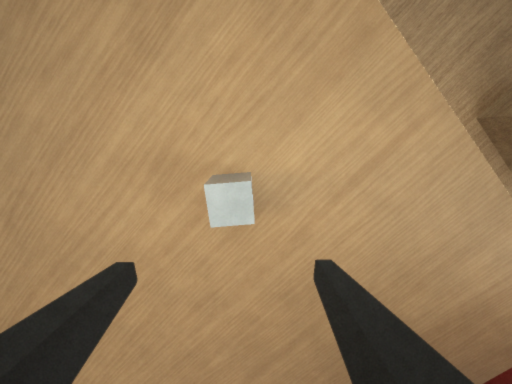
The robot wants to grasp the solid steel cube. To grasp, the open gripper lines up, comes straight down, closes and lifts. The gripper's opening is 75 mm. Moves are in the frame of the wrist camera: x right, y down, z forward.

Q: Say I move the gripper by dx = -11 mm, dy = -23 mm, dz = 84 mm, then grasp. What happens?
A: It's held firmly, and lifts cleanly.
